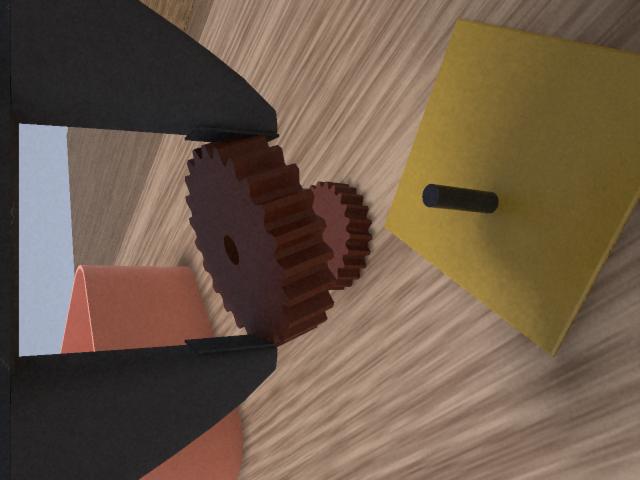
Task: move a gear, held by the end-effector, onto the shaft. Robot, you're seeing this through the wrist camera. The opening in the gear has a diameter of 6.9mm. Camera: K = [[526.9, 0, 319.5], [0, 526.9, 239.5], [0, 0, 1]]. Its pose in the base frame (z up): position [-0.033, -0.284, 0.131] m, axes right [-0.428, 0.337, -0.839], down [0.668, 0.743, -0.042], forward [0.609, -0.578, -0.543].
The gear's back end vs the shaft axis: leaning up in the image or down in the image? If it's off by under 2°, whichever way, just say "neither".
down
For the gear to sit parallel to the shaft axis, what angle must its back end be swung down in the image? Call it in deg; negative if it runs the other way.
-21
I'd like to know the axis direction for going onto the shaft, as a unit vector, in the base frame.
[0.00, 0.00, -1.00]
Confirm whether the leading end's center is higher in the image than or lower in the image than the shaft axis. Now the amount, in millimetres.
13.0 mm lower
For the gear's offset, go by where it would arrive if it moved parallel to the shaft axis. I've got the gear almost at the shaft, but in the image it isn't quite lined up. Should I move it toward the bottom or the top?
top
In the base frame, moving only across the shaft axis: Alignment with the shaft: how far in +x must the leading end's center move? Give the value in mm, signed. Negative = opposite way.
-9.0
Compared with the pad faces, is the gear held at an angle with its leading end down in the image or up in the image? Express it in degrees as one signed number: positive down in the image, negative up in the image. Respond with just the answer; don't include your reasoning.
-19
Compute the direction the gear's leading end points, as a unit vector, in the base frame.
[-0.26, -0.25, -0.93]
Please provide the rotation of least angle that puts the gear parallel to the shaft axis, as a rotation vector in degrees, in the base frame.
[15, -15, 0]
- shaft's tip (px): (430, 195)
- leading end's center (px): (274, 234)
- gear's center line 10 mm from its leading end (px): (235, 248)
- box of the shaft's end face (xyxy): [422, 183, 439, 207]
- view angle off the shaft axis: 46°
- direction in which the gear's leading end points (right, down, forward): [0.81, -0.32, 0.50]
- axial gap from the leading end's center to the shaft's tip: 48.0 mm
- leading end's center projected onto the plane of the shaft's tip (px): (428, 242)
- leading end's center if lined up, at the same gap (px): (277, 177)
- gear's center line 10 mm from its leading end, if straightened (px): (233, 231)
